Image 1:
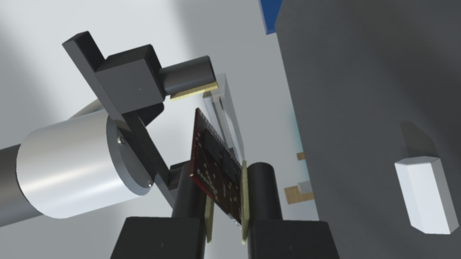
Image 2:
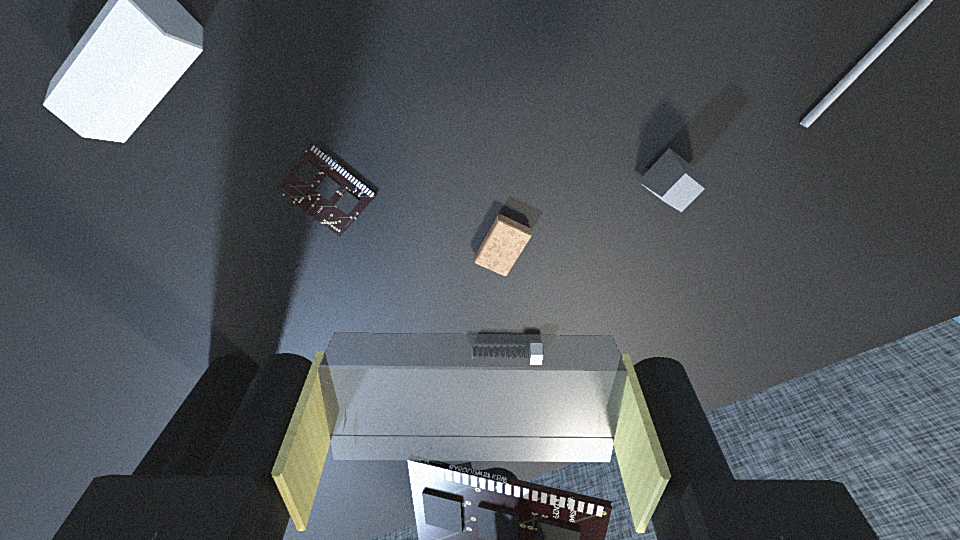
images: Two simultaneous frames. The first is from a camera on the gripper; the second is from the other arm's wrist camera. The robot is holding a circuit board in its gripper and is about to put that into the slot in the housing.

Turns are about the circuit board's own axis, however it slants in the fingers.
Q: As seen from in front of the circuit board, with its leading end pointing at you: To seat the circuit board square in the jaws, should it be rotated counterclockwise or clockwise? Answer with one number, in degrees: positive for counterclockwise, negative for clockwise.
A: +29.5

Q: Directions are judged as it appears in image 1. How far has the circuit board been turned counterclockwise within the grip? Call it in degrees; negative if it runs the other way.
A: +29.5

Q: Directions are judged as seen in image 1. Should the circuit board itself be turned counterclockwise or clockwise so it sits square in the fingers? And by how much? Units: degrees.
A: 29.5° clockwise

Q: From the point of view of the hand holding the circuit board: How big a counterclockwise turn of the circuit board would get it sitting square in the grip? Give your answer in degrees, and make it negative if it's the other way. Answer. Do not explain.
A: -29.5
